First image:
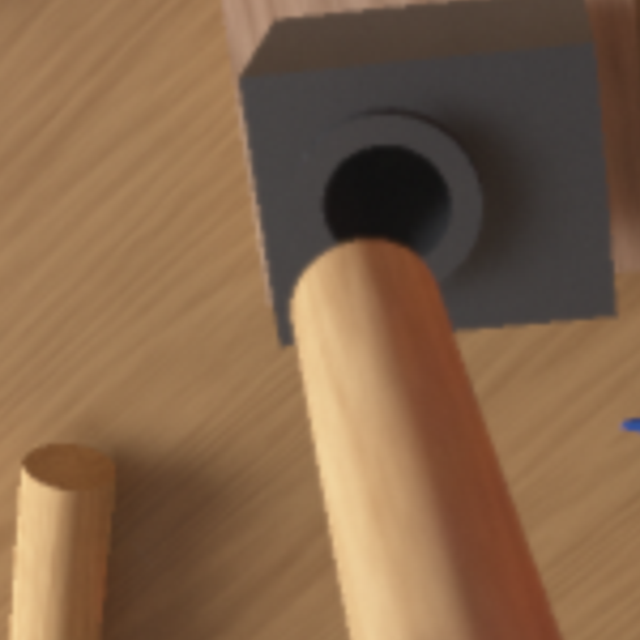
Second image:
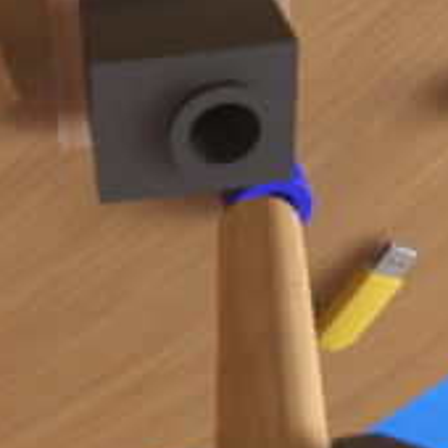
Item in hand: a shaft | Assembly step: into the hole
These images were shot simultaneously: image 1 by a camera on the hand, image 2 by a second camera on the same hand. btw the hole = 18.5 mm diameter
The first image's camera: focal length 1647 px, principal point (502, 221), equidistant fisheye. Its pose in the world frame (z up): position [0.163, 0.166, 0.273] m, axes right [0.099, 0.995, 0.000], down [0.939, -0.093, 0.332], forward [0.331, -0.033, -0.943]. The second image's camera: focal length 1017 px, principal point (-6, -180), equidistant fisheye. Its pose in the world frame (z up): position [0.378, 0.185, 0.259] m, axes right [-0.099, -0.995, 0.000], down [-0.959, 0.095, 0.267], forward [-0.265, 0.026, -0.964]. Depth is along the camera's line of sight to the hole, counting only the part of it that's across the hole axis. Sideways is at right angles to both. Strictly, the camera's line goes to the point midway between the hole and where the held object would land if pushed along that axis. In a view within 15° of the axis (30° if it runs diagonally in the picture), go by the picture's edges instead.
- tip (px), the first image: (366, 307)
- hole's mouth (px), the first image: (387, 206)
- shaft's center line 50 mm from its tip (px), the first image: (431, 552)
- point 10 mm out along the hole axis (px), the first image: (382, 230)
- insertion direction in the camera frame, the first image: [0.00, -0.33, 0.94]
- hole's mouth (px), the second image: (224, 134)
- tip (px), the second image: (259, 231)
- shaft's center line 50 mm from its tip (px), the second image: (268, 382)
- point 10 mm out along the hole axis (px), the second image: (233, 156)
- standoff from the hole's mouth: 0.0383 m
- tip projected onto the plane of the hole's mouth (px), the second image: (224, 135)
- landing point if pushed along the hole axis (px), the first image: (386, 204)
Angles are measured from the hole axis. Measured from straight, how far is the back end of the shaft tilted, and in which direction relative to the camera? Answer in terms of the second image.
9°, toward the camera
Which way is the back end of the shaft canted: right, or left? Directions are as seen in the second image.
It's canted left.
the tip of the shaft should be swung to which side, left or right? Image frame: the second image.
left
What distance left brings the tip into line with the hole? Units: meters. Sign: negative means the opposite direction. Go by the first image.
-0.0001
